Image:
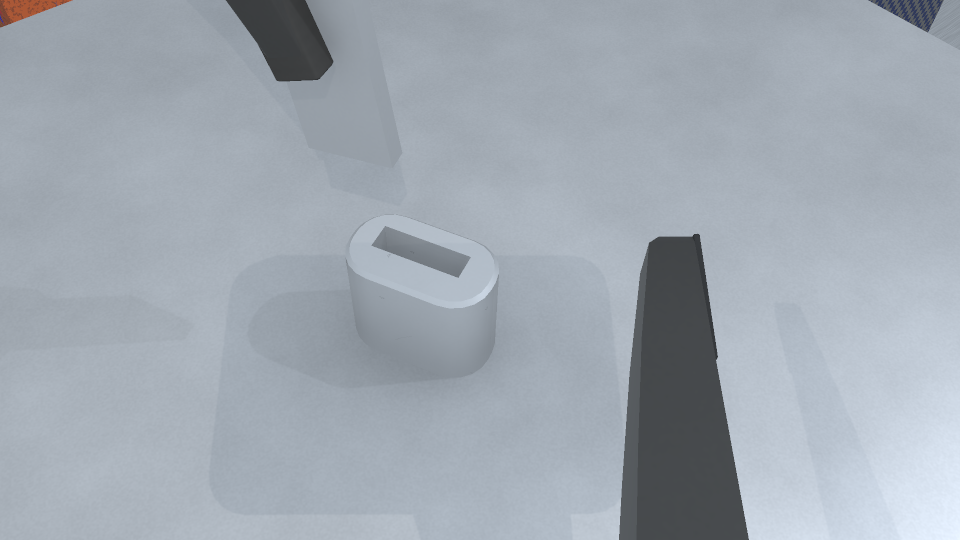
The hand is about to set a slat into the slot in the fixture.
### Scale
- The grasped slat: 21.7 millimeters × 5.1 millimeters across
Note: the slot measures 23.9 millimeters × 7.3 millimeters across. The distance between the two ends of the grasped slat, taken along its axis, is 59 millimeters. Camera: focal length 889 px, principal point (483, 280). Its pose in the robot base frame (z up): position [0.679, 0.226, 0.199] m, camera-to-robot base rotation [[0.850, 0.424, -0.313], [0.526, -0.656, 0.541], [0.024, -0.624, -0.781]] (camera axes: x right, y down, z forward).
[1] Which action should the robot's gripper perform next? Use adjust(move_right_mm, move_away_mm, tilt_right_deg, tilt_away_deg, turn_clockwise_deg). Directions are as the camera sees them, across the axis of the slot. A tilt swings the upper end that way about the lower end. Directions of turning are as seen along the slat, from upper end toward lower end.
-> adjust(13.5, -8.4, 7, 0, 1)

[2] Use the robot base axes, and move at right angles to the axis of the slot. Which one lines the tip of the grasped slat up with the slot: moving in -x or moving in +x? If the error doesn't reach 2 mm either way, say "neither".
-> +x

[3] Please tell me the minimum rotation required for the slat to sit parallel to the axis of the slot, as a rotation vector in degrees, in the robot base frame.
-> [-4, 5, 0]

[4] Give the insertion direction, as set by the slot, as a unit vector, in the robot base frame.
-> [0.00, 0.00, -1.00]
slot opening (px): (420, 251)
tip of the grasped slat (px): (355, 151)
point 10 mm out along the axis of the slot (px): (419, 224)
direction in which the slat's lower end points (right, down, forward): [0.09, 0.61, 0.79]
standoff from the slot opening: 27.1 mm
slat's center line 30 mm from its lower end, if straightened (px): (342, 41)
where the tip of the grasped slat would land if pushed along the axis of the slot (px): (364, 230)
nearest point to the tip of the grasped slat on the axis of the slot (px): (417, 172)
